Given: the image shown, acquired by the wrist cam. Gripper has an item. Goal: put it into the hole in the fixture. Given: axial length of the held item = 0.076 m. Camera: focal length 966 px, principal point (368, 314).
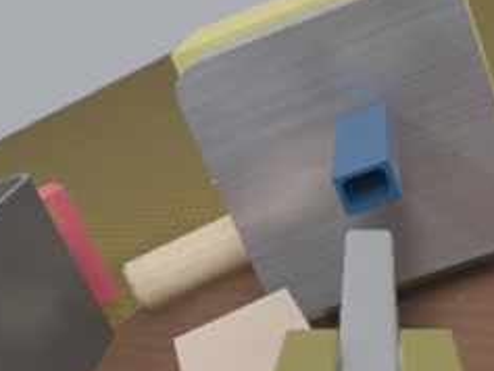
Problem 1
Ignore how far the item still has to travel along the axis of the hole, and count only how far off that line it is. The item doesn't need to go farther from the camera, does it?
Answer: No, it doesn't.
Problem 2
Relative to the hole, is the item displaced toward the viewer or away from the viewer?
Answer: Away from the viewer
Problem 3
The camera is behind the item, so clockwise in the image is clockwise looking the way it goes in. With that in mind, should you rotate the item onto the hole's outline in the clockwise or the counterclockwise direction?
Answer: Rotate it in the counterclockwise direction.
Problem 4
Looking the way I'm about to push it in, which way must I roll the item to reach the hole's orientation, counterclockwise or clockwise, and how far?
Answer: Counterclockwise, 21°.
